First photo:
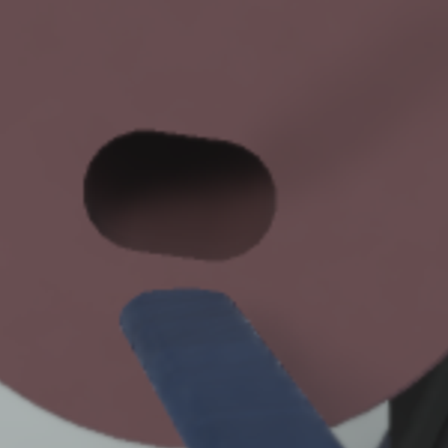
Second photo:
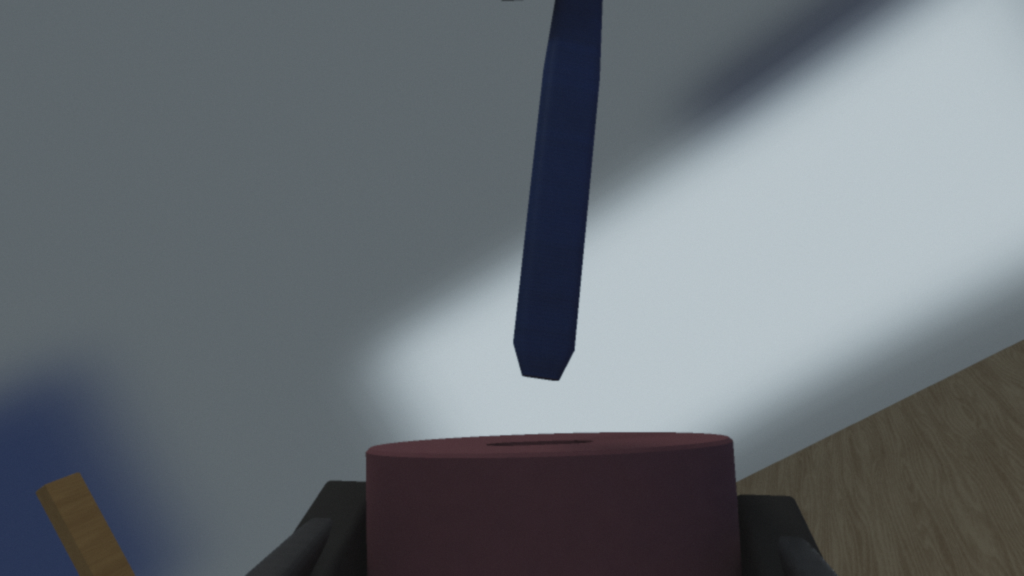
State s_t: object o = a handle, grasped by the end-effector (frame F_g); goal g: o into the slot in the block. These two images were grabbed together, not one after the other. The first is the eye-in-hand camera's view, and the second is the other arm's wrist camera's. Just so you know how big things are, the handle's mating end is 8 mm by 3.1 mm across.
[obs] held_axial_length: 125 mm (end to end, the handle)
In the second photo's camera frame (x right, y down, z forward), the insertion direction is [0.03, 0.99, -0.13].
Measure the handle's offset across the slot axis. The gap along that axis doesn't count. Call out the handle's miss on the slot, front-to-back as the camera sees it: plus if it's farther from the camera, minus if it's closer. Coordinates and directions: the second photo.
-5.2 mm

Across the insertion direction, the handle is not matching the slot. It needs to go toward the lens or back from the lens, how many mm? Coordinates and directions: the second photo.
Back from the lens, 5.2 mm.

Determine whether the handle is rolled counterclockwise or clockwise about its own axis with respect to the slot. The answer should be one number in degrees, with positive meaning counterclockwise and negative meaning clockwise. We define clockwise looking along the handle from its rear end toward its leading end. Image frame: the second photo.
10

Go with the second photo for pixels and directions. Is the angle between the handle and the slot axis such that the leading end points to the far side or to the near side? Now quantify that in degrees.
Near side, 7 deg

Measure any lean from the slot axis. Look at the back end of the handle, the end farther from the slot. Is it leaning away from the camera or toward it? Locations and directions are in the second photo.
Away

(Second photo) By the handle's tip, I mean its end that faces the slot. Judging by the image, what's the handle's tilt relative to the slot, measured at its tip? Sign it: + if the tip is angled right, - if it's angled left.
-8°

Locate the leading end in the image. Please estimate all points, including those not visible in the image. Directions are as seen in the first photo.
(169, 302)

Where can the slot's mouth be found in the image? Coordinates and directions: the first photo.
(179, 196)

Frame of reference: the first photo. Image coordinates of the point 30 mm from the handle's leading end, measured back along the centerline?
(250, 428)

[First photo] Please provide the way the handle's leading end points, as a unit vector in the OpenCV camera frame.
[-0.17, -0.11, 0.98]

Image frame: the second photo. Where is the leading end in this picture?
(540, 378)

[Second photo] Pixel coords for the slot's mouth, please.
(539, 442)

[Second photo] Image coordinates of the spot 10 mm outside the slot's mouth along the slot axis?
(536, 365)

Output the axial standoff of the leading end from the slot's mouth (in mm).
8.3 mm

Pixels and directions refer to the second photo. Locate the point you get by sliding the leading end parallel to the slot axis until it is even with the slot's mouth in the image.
(543, 445)

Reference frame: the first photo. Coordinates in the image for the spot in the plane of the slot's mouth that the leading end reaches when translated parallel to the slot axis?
(169, 265)
